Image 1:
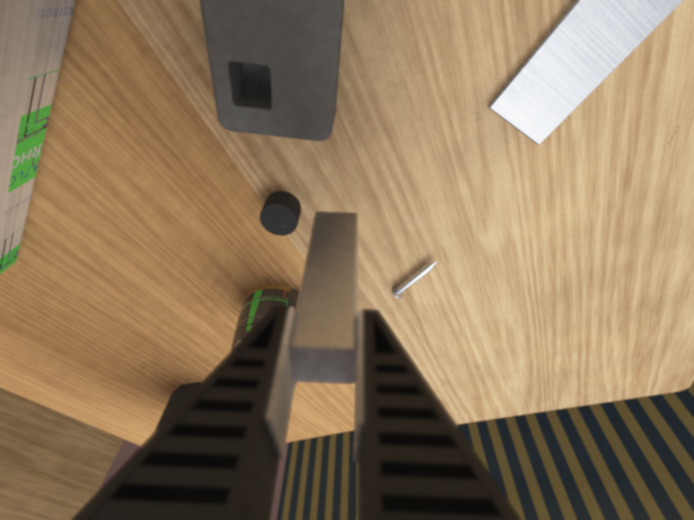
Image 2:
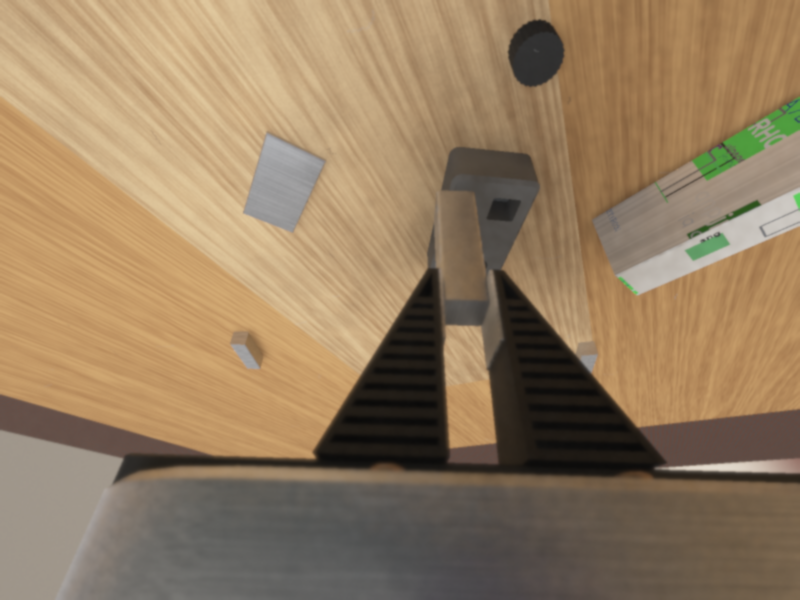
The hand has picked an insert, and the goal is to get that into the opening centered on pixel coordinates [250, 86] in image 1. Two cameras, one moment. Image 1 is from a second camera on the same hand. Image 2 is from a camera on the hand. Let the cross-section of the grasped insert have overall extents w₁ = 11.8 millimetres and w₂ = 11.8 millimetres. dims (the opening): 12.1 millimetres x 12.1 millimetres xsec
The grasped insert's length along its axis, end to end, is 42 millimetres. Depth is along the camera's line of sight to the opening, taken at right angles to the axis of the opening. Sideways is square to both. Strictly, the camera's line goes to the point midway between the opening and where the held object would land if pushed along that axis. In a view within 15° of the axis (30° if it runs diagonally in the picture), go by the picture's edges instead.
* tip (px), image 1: (336,230)
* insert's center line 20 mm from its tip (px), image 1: (331,280)
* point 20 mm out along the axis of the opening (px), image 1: (230,106)
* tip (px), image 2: (453,206)
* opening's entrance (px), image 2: (503,210)
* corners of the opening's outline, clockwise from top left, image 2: (493,197), (521,200), (512,221), (485,219)
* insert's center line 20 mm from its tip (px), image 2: (457,251)
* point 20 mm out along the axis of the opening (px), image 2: (510,243)
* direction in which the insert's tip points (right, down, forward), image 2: [0.03, -0.81, 0.59]
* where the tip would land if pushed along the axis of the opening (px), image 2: (448,149)
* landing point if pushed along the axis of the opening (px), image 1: (341,176)

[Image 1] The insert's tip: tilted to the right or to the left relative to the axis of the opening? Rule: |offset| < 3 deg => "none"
none

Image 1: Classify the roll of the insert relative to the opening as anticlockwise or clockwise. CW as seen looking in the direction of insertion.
anticlockwise

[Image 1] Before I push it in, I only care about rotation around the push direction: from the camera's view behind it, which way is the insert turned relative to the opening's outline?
Counterclockwise

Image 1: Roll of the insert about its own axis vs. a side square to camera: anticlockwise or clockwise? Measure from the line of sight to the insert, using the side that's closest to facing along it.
anticlockwise

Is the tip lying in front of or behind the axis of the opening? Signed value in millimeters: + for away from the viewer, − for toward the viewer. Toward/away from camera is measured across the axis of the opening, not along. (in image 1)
14

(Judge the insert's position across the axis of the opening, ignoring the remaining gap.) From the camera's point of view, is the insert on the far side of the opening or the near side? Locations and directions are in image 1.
The far side

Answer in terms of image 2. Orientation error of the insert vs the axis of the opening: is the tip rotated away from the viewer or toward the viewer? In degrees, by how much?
0 deg
